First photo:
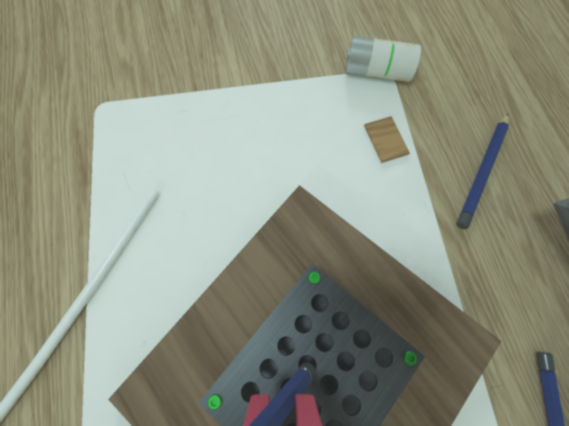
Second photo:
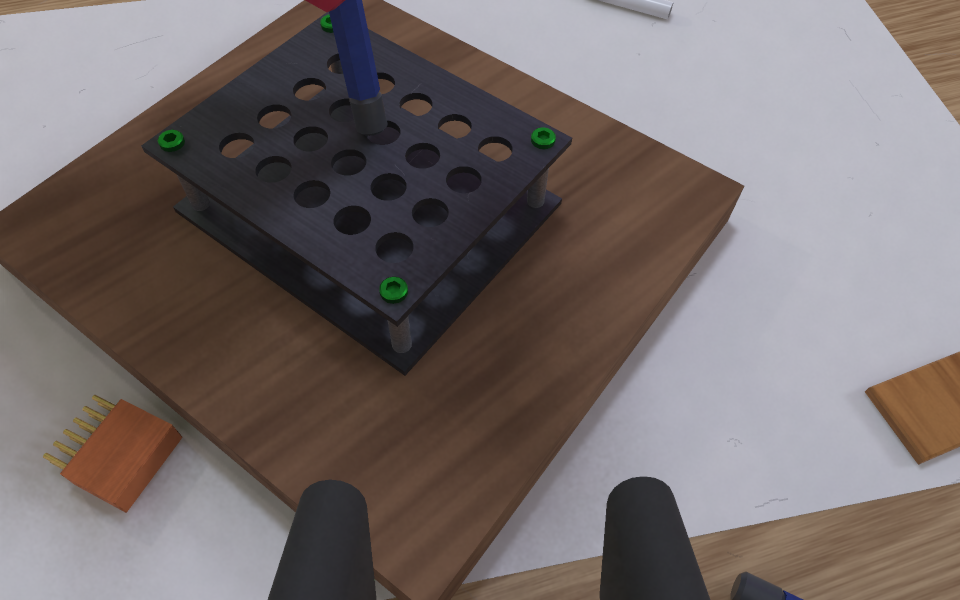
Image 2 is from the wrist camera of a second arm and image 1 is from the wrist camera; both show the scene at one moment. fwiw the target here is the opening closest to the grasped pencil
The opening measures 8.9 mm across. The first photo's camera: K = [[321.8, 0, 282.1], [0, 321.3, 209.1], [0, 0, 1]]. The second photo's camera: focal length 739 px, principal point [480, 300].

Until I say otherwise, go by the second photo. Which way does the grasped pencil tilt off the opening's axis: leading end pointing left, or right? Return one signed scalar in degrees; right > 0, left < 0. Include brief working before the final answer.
Leading end at [372, 129]
20 mm back along its center line: [356, 54]
If it were straight, that would be at [363, 67]
The difference has a component of 5.8 px left
At about 4.23 px/mm, that's 5.8 / 4.23 = 1.4 mm
Its tail end leans asin(1.4 / 20) = 4° that way, so its leading end points right
Answer: +4
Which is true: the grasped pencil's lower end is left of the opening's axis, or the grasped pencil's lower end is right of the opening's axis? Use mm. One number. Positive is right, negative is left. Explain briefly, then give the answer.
Leading end at [372, 129], opening at [383, 132]
Gap along the axis ≈ 1.1 mm
Pushed straight in, it lands at [373, 133]
Its miss has a component of 10.3 px left
Scale that way ≈ 3.87 px/mm
Offset = 10.3 / 3.87 = 2.7 mm
Answer: -2.7
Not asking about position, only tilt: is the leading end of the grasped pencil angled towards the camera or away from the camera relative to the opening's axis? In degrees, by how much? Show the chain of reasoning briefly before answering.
If it were straight, the grasped pencil would be seen about 46° from end-on
It's seen about 64° from end-on
Its tail end leans 64 - 46 = 18° away from the camera, so its leading end points towards the camera
Answer: 18° towards
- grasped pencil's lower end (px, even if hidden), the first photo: [307, 371]
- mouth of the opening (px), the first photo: [307, 364]
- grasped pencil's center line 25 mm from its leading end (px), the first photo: [294, 389]
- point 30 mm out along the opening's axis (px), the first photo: [312, 377]
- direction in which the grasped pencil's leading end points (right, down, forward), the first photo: [0.29, 0.19, 0.94]
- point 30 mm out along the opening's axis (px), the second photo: [370, 35]
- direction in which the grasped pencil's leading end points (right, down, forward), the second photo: [0.10, 0.75, 0.65]
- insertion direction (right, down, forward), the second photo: [-0.02, 0.54, 0.84]
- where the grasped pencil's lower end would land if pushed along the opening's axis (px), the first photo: [307, 371]
